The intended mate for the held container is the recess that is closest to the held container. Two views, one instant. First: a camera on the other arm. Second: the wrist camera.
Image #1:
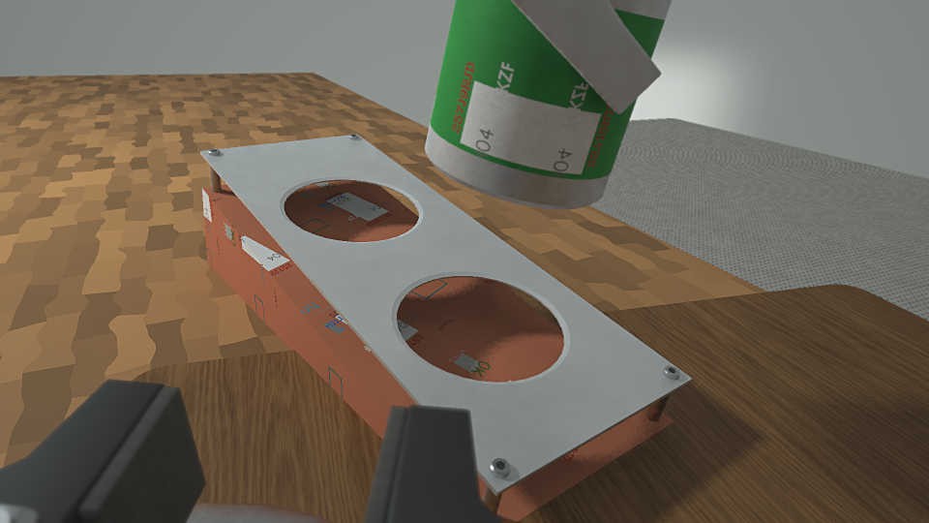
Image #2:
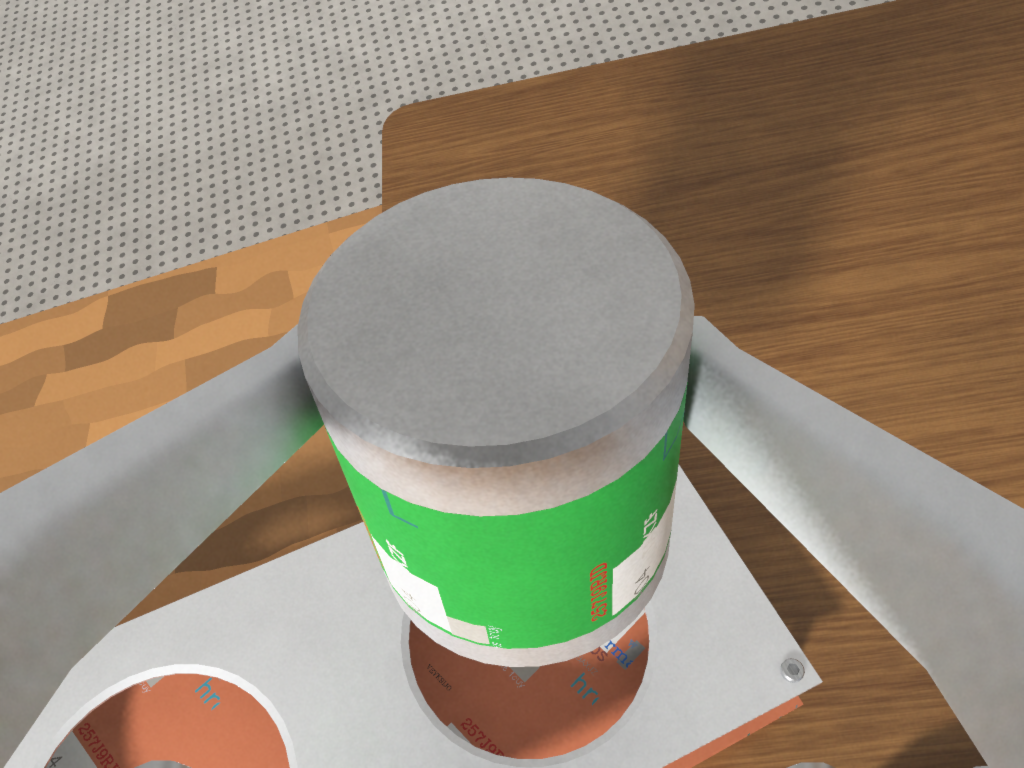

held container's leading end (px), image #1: (512, 172)
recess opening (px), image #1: (481, 321)
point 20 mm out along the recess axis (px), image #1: (490, 277)
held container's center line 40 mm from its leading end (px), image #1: (547, 48)
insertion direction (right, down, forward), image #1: [-0.15, 0.85, 0.50]
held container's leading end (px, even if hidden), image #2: (525, 532)
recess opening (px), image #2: (528, 630)
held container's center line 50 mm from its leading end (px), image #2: (503, 379)
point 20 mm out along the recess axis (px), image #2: (527, 603)
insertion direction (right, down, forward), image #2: [0.03, 0.57, 0.82]
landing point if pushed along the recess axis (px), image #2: (528, 629)
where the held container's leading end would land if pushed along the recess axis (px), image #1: (482, 321)
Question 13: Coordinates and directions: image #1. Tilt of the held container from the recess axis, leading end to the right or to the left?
left
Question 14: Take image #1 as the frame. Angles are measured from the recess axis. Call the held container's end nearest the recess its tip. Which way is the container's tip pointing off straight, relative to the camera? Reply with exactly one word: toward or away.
toward
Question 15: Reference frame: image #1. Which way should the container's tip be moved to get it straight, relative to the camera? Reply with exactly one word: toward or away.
away
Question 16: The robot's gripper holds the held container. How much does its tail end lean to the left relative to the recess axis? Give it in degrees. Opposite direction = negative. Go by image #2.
3
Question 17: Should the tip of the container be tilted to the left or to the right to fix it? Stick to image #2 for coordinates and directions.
The tip should be tilted to the left.
